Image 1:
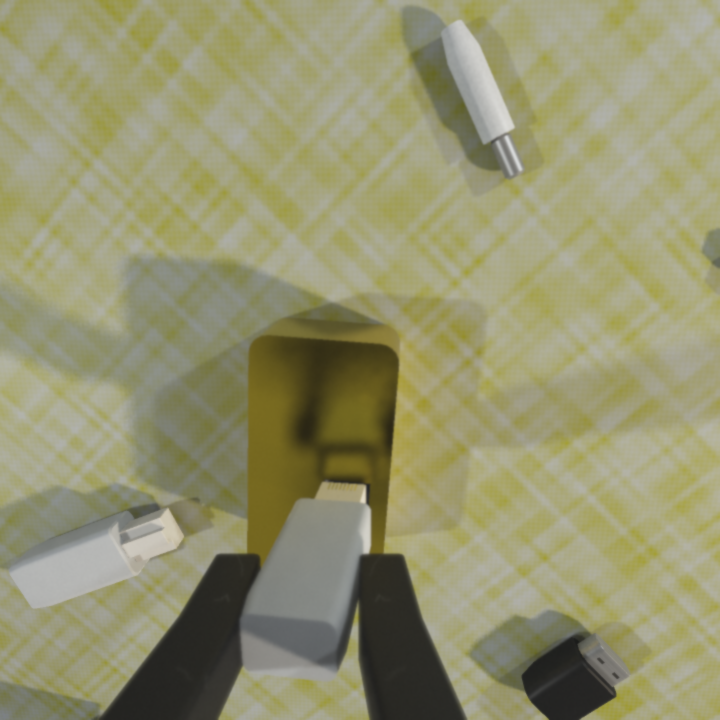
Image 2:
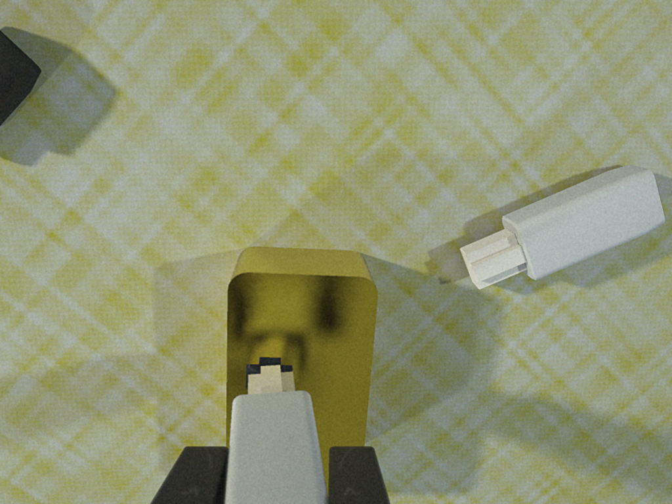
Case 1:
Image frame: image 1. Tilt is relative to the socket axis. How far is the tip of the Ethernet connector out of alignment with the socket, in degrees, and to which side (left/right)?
4 degrees, right
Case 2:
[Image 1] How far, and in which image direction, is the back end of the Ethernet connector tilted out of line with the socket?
4° to the left
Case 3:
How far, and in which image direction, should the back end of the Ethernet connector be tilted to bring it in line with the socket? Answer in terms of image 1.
4° to the right
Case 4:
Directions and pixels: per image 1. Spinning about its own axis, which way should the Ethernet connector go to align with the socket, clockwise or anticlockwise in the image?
It should go clockwise.
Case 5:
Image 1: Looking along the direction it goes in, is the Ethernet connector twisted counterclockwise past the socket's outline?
Yes.
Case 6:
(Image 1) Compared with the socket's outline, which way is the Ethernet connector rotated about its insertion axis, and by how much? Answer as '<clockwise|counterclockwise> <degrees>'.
counterclockwise 4
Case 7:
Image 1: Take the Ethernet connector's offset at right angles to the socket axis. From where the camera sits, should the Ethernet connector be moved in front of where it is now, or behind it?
behind
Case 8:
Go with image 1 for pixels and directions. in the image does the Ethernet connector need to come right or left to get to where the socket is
right
